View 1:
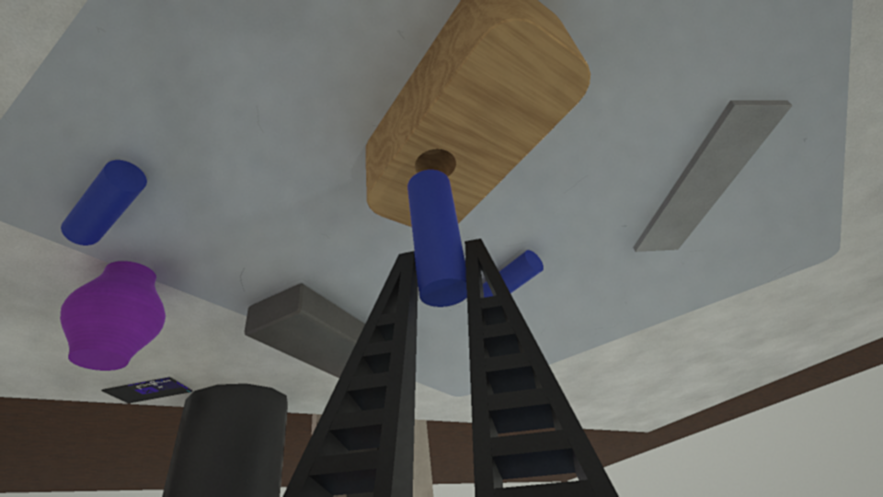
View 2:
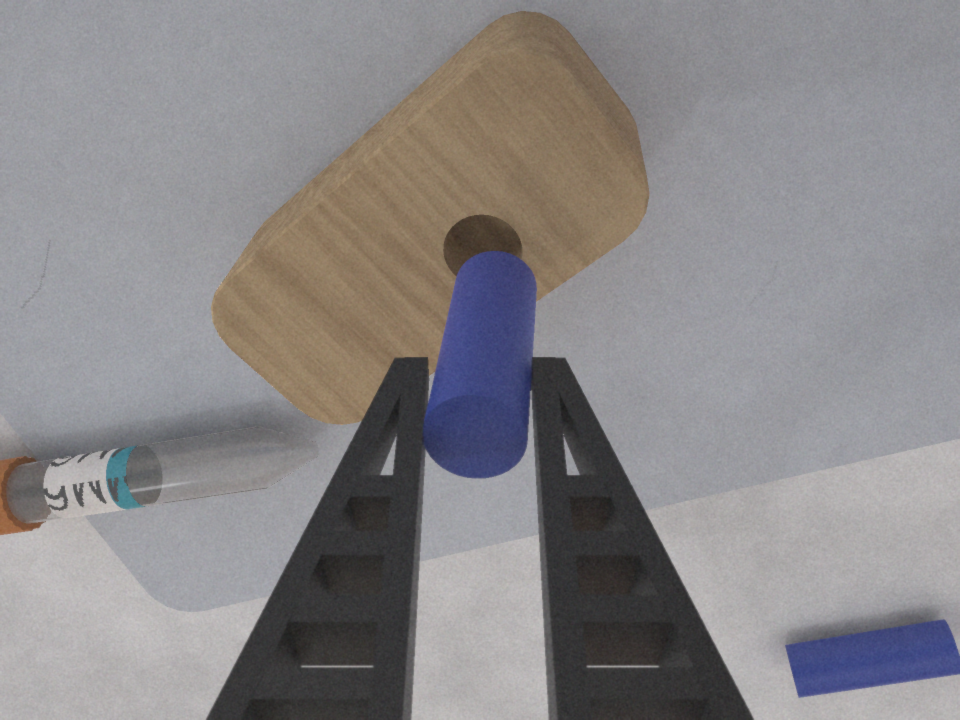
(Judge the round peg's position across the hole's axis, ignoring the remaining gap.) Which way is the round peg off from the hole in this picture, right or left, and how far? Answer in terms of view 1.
Left, 3 mm

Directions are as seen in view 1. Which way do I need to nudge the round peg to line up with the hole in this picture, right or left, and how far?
Right, 3 mm

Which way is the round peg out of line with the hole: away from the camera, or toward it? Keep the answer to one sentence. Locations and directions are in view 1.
It is out of line toward the camera.
